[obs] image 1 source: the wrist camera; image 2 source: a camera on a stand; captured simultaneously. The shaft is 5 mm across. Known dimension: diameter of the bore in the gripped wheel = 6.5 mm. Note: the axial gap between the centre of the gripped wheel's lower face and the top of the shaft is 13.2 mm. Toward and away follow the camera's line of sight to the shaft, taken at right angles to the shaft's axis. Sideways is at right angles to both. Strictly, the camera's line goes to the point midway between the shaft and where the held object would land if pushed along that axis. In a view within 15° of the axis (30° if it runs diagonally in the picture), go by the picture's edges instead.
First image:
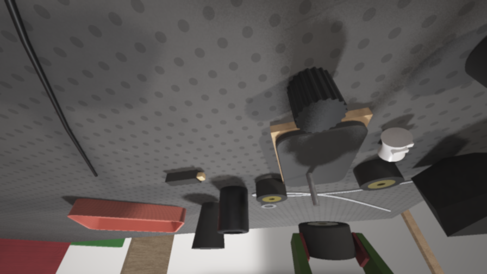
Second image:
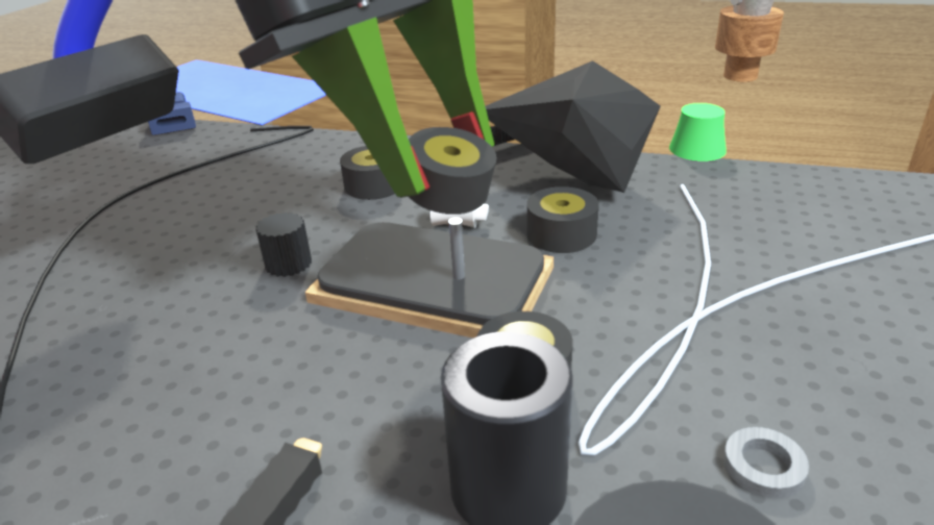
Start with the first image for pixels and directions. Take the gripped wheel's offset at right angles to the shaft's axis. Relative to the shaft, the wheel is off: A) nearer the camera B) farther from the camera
A
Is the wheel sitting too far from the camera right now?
No
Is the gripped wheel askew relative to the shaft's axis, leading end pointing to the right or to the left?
right
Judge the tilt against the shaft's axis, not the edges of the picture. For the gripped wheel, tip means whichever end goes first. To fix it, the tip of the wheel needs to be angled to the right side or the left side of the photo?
It needs to be angled to the left side.
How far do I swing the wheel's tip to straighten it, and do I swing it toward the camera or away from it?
14°, away from the camera
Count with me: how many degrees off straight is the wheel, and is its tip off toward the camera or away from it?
14 degrees, toward the camera.
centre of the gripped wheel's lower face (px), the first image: [322, 223]
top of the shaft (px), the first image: [316, 205]
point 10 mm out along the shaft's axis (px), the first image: [320, 219]
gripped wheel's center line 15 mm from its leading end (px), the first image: [326, 248]
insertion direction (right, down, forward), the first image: [-0.02, -0.81, 0.58]
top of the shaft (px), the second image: [455, 220]
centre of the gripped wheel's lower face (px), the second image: [444, 189]
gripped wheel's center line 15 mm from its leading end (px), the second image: [451, 156]
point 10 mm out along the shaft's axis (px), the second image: [453, 198]
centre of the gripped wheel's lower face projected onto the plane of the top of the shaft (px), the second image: [447, 219]
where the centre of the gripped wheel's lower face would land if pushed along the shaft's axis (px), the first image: [317, 204]
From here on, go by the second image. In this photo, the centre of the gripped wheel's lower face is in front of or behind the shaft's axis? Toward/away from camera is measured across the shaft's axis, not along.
behind
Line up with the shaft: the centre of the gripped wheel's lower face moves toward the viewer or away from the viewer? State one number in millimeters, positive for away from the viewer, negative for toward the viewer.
-2
